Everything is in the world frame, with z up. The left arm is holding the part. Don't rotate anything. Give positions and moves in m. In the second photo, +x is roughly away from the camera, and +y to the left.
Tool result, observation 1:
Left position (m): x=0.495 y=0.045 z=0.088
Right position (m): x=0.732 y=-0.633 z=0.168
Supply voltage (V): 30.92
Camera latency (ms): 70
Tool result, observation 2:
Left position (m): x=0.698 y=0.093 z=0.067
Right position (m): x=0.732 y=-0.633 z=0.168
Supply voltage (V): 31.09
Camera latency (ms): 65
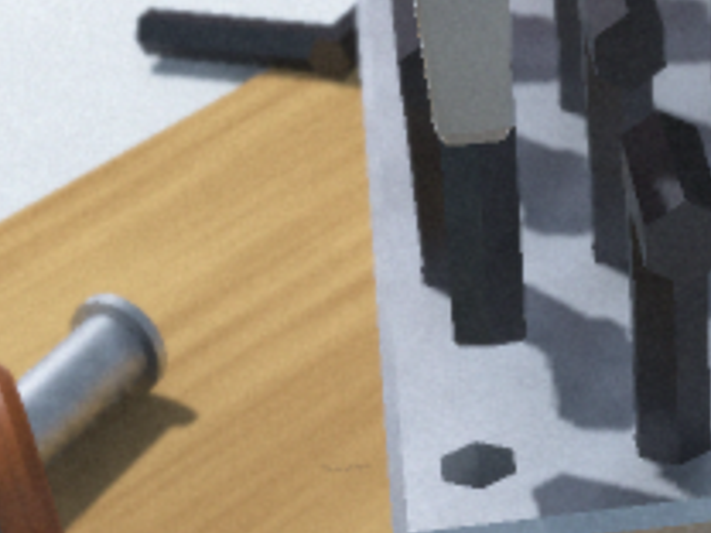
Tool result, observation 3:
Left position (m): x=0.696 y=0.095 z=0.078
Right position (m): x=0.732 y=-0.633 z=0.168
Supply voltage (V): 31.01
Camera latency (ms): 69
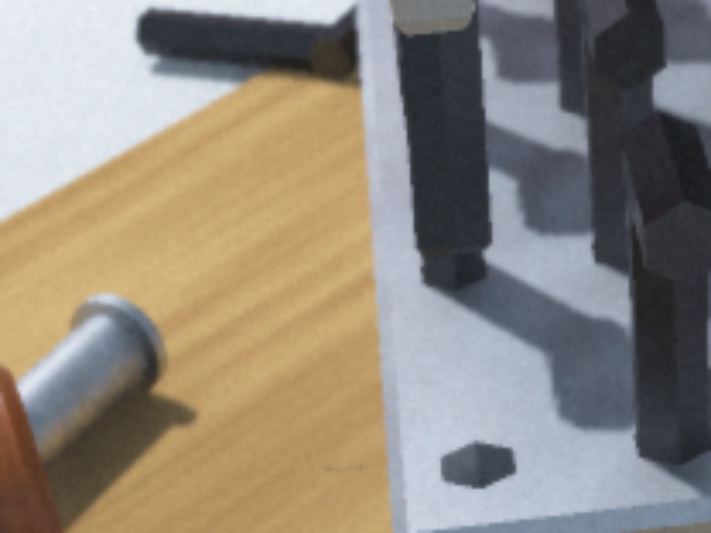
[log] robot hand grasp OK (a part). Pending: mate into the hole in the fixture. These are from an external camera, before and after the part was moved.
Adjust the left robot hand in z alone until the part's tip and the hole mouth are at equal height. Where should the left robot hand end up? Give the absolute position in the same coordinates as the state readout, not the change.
x=0.696 y=0.095 z=0.054
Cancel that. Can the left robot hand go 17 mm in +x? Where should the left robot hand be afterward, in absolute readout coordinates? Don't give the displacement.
x=0.713 y=0.095 z=0.078
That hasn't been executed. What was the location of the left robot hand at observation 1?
x=0.495 y=0.045 z=0.088
